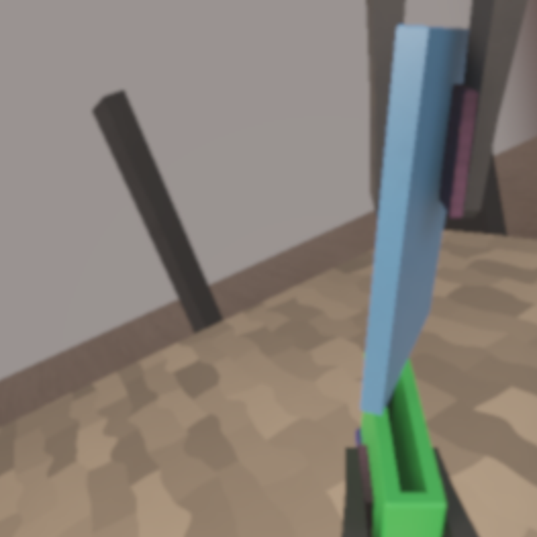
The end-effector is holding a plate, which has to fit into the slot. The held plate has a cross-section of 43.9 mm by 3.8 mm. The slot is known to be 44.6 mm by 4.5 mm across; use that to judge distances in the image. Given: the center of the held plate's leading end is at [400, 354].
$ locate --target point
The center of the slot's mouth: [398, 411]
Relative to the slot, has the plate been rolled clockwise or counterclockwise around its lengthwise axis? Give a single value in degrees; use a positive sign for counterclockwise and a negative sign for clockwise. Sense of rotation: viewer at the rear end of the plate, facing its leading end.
-20
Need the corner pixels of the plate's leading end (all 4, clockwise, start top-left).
[413, 310], [429, 313], [381, 416], [359, 410]
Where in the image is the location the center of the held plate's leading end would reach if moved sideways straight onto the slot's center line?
[401, 378]
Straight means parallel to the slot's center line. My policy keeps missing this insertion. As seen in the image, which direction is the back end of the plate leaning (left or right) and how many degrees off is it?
Right, 2 degrees
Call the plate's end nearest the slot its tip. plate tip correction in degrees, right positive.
2
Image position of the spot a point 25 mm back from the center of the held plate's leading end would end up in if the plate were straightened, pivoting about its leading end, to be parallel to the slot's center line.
[410, 232]
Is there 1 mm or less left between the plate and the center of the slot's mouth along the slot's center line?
No
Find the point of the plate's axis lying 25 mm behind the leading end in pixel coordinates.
[416, 232]
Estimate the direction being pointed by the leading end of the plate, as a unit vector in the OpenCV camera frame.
[-0.04, 0.85, 0.53]
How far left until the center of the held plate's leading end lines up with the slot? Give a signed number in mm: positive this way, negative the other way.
-0.6
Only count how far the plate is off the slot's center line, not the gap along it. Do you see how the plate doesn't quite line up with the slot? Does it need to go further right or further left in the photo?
It needs to go further right.
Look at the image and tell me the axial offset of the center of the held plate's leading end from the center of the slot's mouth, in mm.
7.6
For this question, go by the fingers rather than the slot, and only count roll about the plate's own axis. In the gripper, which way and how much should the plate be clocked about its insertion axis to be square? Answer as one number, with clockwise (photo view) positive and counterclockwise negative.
-20°
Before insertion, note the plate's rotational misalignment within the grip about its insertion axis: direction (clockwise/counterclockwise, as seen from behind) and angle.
Clockwise, 20°
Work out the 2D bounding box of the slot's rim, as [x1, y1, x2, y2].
[377, 354, 427, 493]
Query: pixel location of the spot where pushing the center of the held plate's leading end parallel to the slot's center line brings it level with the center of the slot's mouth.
[397, 386]
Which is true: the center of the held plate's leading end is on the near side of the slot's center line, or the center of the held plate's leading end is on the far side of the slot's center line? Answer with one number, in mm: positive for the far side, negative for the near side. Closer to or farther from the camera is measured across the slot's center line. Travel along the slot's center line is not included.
9.0
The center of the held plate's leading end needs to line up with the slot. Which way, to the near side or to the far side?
Near side
